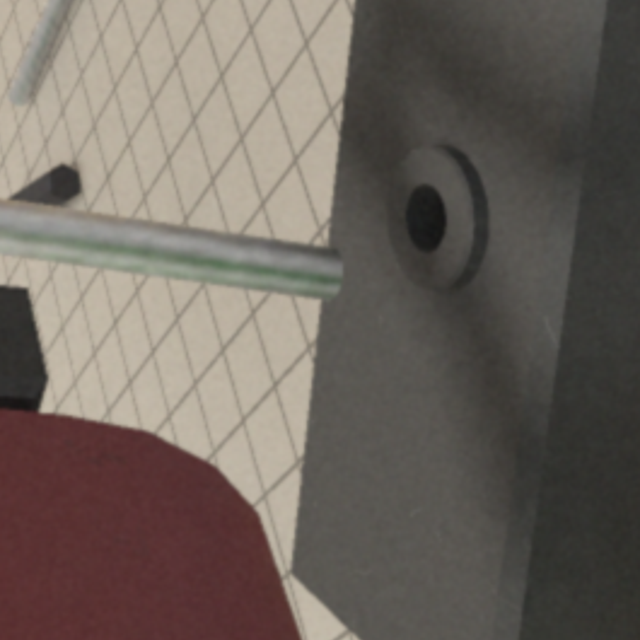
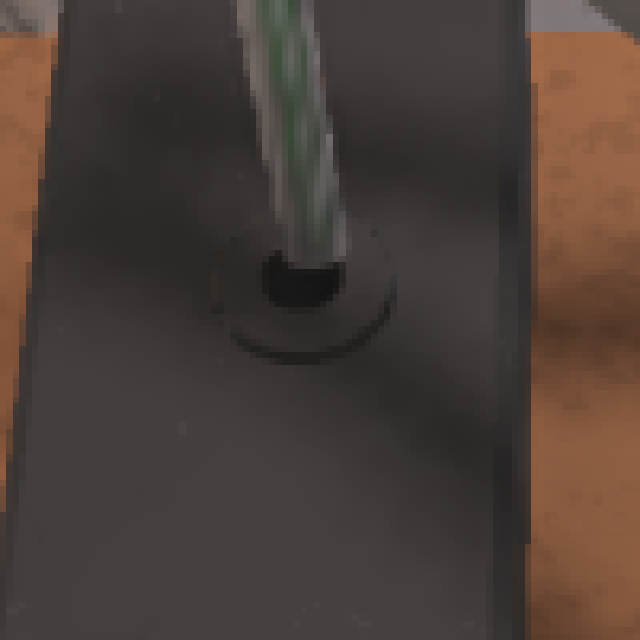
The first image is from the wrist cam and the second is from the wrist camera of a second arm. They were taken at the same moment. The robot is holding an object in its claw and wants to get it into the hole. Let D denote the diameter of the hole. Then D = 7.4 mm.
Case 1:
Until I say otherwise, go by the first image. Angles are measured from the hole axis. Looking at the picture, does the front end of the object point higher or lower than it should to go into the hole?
lower

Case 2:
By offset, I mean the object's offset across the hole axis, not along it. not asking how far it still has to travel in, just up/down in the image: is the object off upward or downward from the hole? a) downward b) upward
a

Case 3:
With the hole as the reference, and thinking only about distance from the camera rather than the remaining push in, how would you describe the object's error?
Closer to the camera than the target

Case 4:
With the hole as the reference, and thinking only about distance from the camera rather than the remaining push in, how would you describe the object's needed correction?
Further from the camera

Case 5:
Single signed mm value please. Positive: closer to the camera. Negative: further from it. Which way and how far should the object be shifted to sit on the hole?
-1
